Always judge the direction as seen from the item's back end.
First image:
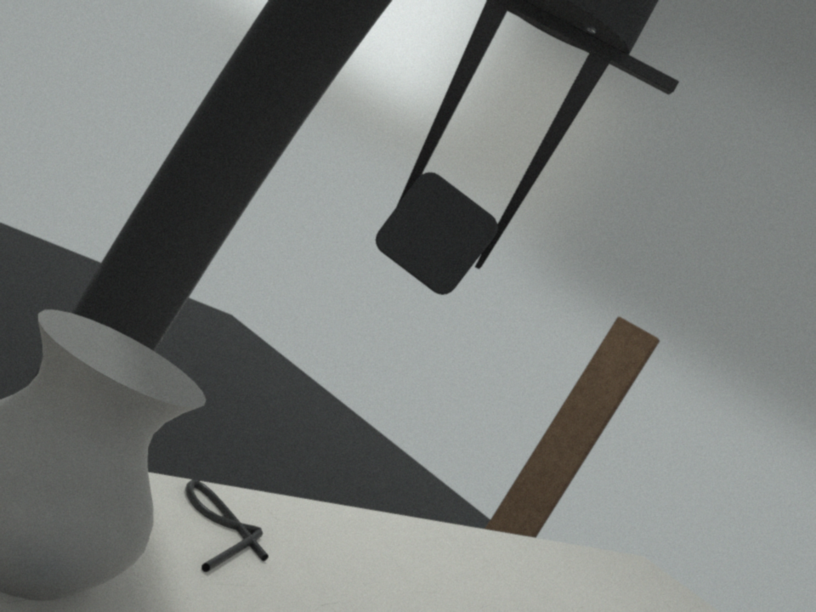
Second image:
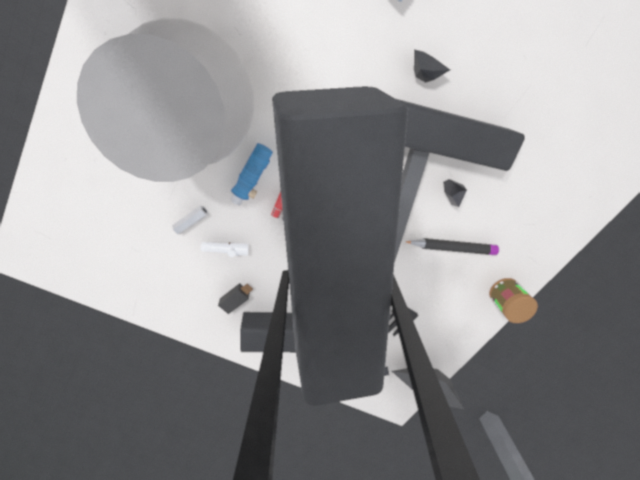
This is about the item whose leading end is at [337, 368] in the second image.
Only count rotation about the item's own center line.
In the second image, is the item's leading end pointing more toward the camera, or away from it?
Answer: Away
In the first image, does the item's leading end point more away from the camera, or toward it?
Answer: Toward
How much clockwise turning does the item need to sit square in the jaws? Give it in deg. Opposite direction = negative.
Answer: 9
